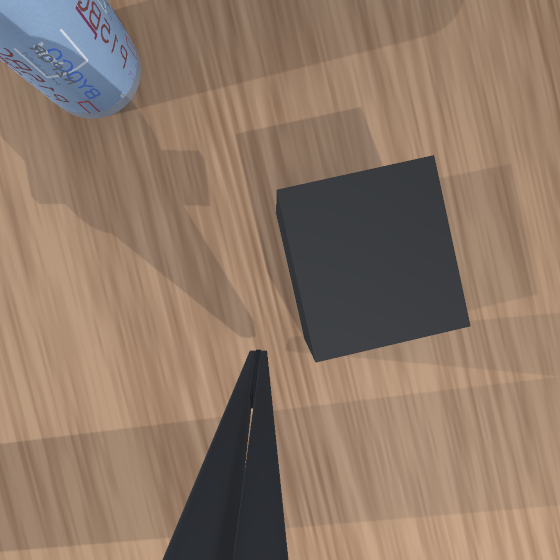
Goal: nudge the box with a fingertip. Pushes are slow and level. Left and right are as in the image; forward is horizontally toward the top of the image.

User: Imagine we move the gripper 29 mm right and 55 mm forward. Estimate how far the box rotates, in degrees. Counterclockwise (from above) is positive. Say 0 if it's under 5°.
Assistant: -12

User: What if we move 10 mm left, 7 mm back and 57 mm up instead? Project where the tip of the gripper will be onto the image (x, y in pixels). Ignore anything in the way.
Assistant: (222, 420)

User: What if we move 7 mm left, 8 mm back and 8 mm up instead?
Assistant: (246, 373)

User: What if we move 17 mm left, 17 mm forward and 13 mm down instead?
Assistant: (235, 324)
